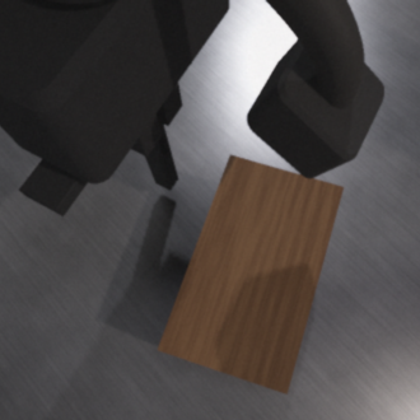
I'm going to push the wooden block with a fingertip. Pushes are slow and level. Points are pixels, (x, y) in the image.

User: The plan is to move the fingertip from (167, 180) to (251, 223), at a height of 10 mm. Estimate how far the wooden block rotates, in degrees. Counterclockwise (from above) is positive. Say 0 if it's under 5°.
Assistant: -20
